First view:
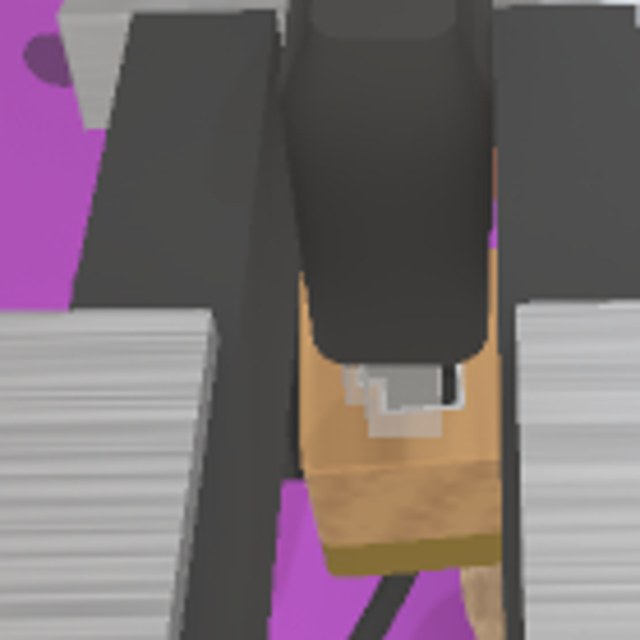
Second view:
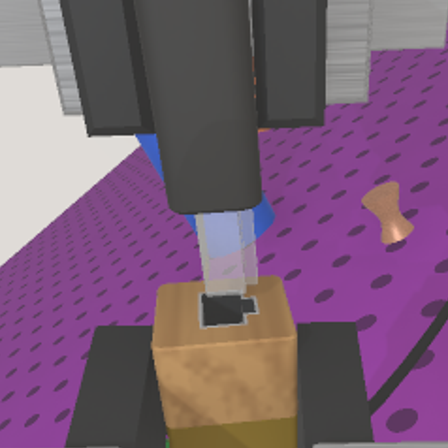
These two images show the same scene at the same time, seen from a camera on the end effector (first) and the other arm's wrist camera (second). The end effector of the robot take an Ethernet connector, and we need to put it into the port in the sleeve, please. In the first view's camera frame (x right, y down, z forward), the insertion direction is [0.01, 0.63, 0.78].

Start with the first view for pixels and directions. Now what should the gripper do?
Turn the Ethernet connector 4° counterclockwise, as seen from its rear end. Shift the Ethernet connector 1.5 mm right and 4.8 mm away from the camera. Then push it straight in.
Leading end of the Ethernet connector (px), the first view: [407, 382]
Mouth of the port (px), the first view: [419, 352]
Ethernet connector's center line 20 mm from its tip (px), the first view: [400, 256]
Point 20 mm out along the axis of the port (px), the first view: [408, 230]
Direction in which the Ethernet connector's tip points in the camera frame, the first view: [-0.02, 0.64, 0.77]
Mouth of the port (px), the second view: [222, 308]
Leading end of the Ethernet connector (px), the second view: [227, 280]
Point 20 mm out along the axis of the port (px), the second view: [210, 191]
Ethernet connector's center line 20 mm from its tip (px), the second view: [213, 165]
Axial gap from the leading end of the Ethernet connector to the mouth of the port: 2.7 mm
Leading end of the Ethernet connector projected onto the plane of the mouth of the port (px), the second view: [228, 294]
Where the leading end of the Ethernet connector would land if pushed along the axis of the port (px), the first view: [408, 397]
